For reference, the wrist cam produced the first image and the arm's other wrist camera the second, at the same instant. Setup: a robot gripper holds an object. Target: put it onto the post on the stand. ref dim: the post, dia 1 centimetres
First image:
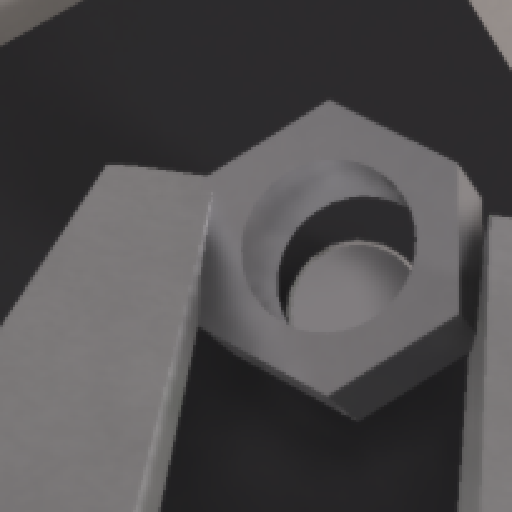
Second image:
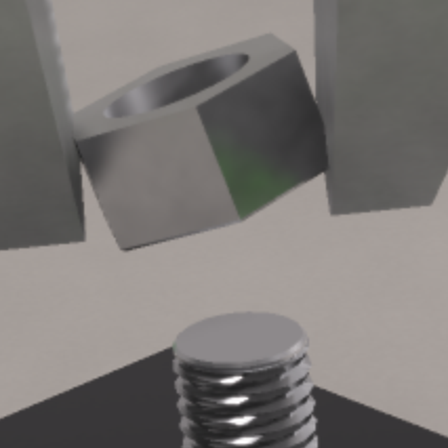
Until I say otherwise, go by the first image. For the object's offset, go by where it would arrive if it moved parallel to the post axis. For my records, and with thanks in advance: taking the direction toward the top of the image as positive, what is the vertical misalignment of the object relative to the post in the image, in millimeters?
+0.9 mm
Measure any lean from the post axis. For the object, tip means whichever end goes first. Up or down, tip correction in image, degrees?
Up 7°
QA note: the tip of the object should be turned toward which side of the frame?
Left
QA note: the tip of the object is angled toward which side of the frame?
Right
